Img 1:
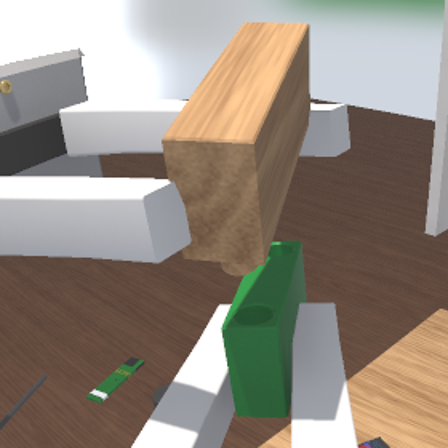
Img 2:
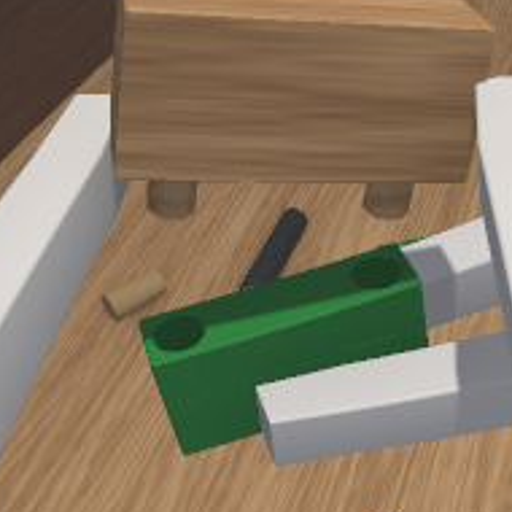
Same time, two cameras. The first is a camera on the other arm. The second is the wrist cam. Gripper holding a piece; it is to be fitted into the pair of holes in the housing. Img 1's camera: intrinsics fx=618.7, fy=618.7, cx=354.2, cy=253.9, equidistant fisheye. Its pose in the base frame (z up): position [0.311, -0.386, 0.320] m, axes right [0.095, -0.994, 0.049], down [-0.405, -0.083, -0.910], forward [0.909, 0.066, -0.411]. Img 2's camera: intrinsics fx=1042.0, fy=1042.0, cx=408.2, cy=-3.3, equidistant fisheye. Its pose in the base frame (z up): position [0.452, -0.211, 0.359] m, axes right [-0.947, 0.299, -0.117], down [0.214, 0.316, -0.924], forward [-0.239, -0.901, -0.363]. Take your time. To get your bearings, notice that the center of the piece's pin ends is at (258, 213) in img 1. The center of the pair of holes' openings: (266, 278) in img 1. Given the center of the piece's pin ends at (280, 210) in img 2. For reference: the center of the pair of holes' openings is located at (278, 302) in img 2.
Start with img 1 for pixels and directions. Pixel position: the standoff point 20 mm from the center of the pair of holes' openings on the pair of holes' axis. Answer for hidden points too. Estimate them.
(258, 200)
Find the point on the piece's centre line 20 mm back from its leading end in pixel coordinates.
(252, 136)
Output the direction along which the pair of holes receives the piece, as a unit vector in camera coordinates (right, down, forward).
[0.04, 0.92, 0.40]
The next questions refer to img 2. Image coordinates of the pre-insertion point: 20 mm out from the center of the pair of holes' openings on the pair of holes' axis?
(257, 210)
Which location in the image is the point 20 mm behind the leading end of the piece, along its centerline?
(295, 97)
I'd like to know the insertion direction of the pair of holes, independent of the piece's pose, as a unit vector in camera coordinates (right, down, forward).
[0.09, 0.89, 0.44]
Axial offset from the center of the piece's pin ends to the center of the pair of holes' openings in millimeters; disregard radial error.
18.3 mm
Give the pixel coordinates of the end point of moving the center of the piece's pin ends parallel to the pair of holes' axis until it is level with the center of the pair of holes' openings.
(297, 293)
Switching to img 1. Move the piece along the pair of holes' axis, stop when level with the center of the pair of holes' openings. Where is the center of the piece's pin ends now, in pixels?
(266, 285)
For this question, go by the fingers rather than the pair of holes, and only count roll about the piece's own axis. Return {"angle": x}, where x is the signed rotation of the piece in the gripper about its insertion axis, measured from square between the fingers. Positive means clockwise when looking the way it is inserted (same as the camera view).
{"angle": -21}
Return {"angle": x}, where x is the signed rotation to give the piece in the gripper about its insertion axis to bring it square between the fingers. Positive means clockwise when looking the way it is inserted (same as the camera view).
{"angle": 21}
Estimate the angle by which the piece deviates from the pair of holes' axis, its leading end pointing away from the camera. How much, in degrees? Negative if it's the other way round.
18
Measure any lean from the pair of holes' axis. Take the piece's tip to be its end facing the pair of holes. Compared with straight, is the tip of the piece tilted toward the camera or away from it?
The tip is tilted 18° away from the camera.
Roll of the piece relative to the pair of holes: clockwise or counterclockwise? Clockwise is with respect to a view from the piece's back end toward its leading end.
clockwise
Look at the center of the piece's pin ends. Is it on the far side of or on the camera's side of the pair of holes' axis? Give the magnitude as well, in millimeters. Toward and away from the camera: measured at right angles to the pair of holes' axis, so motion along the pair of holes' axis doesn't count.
3.8 mm to the camera's side
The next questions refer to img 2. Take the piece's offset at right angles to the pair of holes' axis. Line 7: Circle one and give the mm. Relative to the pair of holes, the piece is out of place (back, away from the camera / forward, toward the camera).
Back, away from the camera, 1.1 mm
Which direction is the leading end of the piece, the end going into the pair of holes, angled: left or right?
left
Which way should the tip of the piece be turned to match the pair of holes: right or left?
Right
